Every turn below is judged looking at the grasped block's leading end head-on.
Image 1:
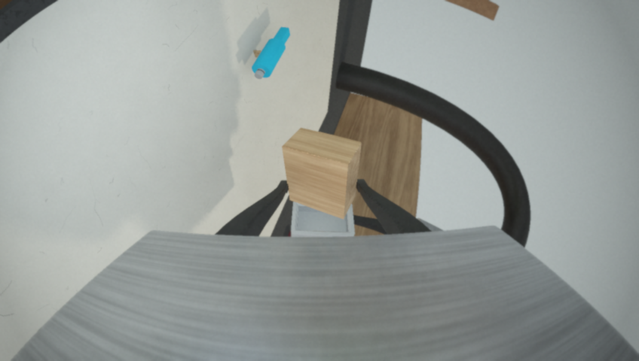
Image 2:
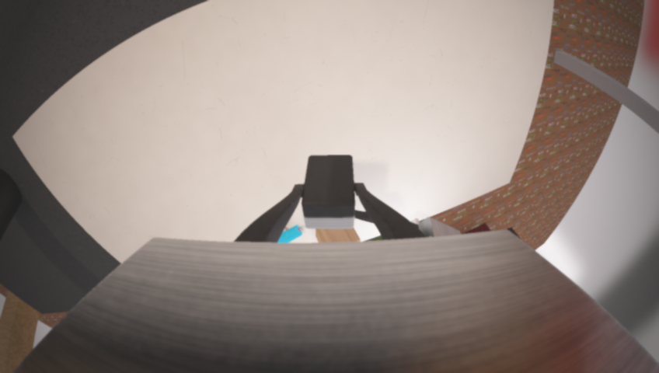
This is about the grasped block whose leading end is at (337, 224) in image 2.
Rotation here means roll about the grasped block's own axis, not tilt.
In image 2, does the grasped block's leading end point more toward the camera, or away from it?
toward
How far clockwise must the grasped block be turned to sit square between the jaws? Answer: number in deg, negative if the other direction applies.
26
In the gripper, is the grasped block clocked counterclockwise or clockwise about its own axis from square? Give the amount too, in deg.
counterclockwise, 26°
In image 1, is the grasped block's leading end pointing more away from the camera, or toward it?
away
